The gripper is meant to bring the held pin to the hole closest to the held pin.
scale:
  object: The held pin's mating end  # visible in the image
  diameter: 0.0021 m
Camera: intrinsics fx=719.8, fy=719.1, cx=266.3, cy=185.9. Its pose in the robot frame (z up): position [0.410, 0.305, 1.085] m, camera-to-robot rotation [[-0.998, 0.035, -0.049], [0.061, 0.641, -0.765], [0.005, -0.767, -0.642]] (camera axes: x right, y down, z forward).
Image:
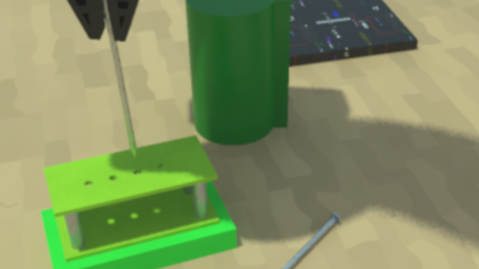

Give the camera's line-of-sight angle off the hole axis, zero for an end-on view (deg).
52 degrees
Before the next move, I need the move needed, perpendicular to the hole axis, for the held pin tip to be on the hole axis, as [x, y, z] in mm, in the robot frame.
[0.0, 0.0, 0.0]
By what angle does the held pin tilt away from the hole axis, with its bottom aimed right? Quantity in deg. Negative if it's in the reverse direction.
+2
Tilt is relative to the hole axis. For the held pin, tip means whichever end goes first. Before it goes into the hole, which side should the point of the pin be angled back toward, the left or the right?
It should be angled back toward the left.
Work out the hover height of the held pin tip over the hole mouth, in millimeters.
6 mm
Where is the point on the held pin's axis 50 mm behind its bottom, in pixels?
(110, 27)
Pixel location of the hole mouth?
(137, 171)
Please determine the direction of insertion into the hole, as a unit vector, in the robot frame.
[0.00, 0.00, -1.00]
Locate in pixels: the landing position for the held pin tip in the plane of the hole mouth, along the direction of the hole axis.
(137, 171)
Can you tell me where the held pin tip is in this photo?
(135, 157)
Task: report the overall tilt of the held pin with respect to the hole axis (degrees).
2 degrees
